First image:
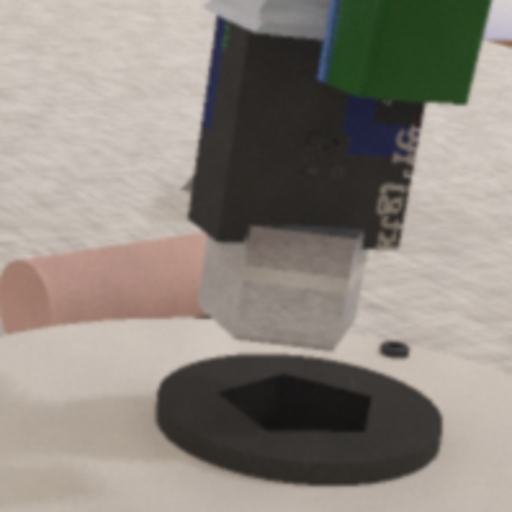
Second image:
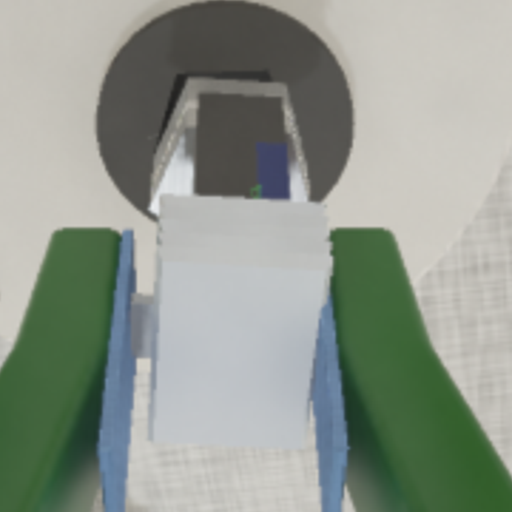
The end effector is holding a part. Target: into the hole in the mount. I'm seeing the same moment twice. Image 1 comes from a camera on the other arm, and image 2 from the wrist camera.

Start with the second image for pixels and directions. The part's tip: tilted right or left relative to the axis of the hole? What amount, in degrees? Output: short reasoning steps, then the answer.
Tip at [232, 135]
50 mm back along its center line: [234, 331]
If it were straight, that would be at [231, 310]
The difference has a component of 3.4 px right
At about 8.17 px/mm, that's 3.4 / 8.17 = 0.4 mm
Its tail end leans asin(0.4 / 50) = 0° that way
So: 0°
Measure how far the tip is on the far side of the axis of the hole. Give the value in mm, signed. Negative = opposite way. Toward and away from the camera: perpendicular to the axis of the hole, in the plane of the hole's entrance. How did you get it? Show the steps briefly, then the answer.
The second image: tip at [232, 135], hole at [224, 128]
The first image: tip at [278, 325], hole at [300, 404]
Let g be the gap along the axis, d the offset away from the second image's camera, and s the offset to the right in the second image
s ≈ 1.2 mm
In the second image it looks 1.0 mm out along the axis: 0.42 g + 0.91 d - 0.01 s = 1.0
In the first image it looks 11.1 mm out along the axis: 0.93 g + 0.18 d + 0.32 s = 11.1
Solving: g = 12.4 mm, d = -4.6 mm
So: -4.6
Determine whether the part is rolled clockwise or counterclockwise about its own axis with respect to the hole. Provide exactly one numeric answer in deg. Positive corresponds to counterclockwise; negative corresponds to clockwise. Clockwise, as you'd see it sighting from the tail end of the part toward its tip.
-6
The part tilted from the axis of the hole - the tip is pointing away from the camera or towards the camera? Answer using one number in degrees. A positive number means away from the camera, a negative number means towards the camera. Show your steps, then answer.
Tip at [232, 135]
50 mm back along its center line: [234, 331]
If it were straight, that would be at [231, 310]
The difference has a component of 21.8 px away from the camera
At about 6.82 px/mm, that's 21.8 / 6.82 = 3.2 mm
Its tail end leans asin(3.2 / 50) = 4° that way, so its tip points towards the camera
So: -4
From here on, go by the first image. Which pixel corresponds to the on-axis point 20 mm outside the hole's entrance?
[315, 277]
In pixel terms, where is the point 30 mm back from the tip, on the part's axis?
[311, 123]
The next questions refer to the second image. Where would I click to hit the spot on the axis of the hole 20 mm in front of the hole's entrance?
[224, 184]
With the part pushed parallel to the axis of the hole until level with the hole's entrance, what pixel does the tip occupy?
[232, 103]
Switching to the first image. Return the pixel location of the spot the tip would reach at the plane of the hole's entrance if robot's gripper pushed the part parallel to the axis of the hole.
[269, 403]
